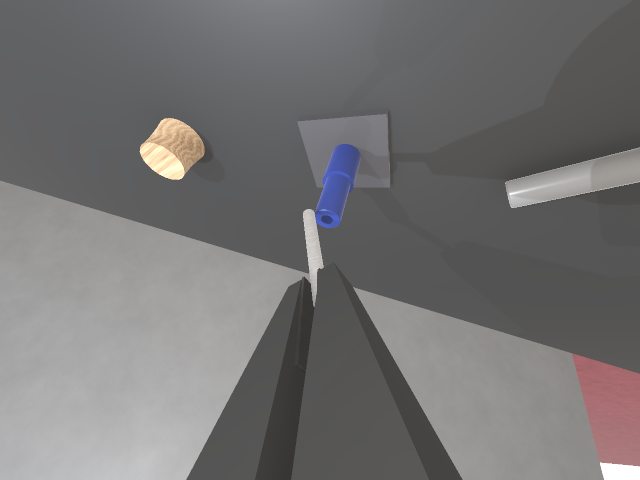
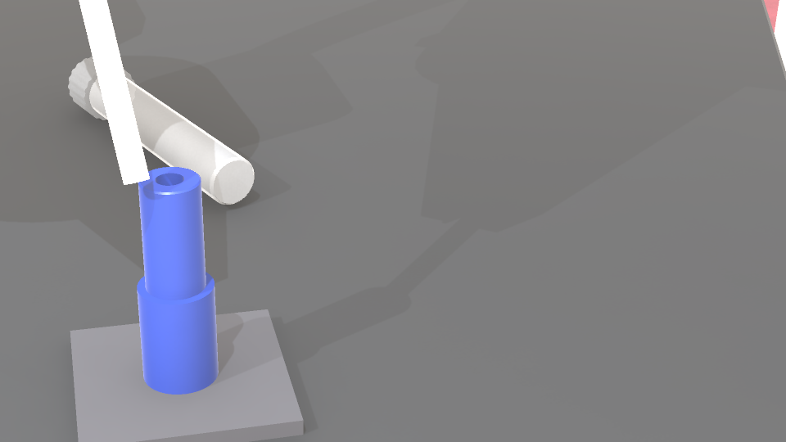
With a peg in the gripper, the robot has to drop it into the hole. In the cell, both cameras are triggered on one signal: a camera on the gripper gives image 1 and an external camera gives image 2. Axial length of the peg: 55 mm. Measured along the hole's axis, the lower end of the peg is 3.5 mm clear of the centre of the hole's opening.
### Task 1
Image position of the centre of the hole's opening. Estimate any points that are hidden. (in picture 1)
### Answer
(326, 219)
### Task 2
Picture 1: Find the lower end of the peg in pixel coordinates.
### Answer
(308, 213)
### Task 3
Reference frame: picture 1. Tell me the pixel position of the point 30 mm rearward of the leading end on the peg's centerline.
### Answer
(314, 254)
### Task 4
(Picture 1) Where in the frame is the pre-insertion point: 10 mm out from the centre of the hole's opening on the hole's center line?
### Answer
(322, 234)
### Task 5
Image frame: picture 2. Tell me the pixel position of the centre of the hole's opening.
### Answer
(169, 179)
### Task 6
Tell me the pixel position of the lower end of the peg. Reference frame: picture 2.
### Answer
(136, 181)
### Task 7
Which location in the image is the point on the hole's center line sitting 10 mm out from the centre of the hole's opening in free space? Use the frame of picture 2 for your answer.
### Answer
(167, 139)
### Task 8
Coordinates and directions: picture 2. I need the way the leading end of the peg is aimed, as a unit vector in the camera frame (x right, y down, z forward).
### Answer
[0.21, 0.97, 0.11]
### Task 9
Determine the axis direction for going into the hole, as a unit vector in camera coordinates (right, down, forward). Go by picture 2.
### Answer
[-0.02, 0.89, 0.46]
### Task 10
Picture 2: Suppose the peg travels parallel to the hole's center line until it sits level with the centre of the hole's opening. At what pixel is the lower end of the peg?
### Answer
(137, 195)
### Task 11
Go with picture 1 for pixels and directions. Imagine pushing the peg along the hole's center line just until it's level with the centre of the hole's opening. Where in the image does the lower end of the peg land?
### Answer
(310, 208)
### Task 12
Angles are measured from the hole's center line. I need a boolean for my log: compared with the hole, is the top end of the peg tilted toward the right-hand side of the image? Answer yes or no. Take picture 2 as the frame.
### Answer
no
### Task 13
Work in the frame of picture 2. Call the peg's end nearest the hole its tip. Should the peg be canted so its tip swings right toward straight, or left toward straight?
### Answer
Left
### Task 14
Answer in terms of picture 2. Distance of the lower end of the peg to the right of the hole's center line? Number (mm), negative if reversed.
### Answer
-7
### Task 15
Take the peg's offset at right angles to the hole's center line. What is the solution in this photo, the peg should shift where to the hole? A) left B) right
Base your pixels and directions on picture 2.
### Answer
B
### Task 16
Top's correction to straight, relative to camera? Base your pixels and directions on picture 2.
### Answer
23° toward the camera.
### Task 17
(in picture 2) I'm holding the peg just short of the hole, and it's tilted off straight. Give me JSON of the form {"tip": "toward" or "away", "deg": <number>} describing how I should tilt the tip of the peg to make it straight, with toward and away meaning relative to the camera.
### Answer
{"tip": "away", "deg": 23}
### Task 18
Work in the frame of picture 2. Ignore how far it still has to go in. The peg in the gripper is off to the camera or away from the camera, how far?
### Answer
To the camera, 8 mm.
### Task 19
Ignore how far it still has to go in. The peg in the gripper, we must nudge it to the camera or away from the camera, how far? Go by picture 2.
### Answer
Away from the camera, 8 mm.
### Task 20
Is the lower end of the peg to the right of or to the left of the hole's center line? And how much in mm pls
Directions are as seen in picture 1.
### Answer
Left, 10 mm
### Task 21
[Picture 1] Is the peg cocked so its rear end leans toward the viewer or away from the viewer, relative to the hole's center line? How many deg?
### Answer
Toward, 18°
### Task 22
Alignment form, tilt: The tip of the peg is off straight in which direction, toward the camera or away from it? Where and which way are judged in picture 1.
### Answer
The tip is off straight by 18° away from the camera.
